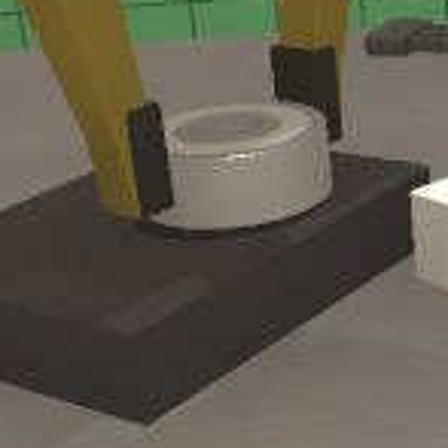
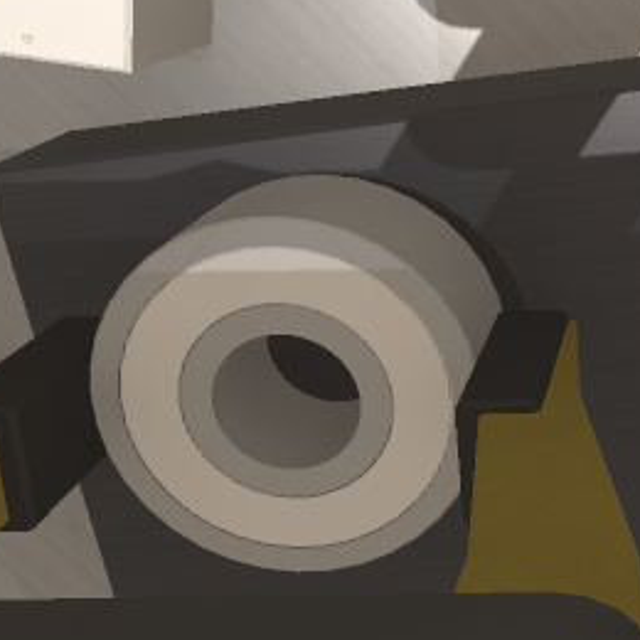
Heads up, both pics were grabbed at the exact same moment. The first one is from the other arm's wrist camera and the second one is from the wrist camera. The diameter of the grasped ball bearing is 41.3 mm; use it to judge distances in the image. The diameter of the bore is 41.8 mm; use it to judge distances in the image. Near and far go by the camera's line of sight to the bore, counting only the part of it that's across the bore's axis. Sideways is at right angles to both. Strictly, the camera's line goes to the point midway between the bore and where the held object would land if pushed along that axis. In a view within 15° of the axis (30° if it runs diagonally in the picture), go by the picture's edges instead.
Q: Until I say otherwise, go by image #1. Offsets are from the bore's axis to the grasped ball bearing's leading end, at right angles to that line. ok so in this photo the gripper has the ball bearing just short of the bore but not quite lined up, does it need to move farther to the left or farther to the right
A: farther to the left

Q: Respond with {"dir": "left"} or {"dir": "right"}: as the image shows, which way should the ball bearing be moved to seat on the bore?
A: {"dir": "left"}
